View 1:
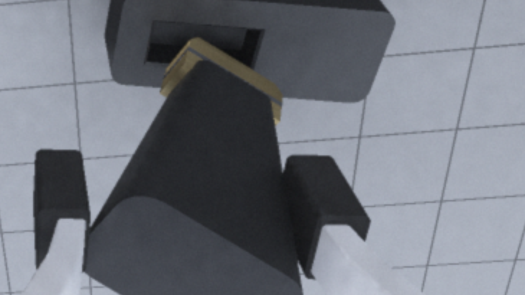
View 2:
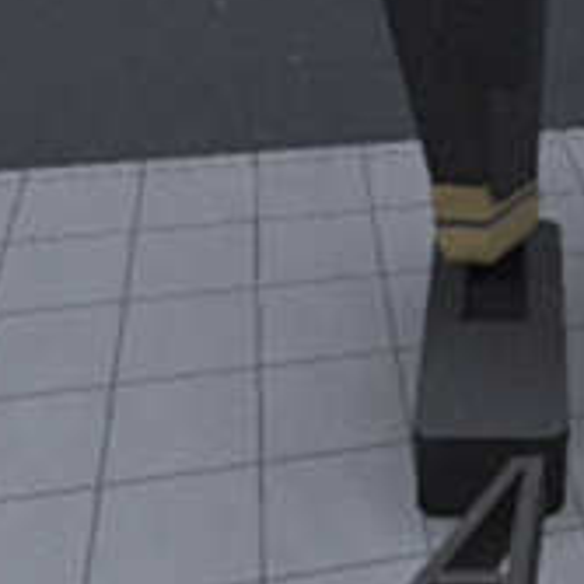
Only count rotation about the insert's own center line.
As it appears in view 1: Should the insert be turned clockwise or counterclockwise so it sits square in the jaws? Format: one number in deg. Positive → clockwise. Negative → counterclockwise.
-24.7

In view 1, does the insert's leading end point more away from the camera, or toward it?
Away
